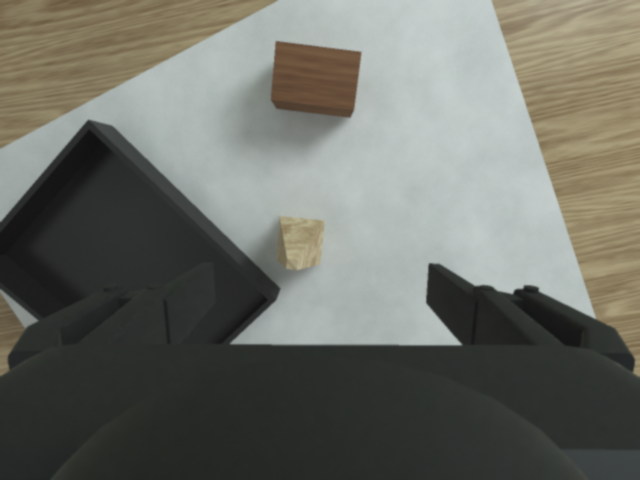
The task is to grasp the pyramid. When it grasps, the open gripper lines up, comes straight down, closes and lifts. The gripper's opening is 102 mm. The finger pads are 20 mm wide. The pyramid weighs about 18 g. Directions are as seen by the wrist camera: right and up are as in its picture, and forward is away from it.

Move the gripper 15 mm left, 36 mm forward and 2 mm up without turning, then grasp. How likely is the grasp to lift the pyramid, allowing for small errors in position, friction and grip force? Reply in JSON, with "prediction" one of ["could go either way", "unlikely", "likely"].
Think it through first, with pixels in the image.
Open fingertips: [208, 270] and [380, 271]
Their height above the table: 49 mm
Way in: clear.
The fingers overlap it by 18 mm from their tips.
Width at the pads: 13 mm
Once gripped, the pads press on it about 10° from head-on.
Weight: about 18 g
Center of mass: [298, 246], 3 mm horizontally from the middle of where it's gripped
The pads can hold that.
Answer: {"prediction": "likely"}

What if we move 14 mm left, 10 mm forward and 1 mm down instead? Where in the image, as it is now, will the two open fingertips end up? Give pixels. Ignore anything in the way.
[193, 282] and [393, 283]

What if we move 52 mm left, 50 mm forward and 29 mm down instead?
[157, 317] and [318, 318]
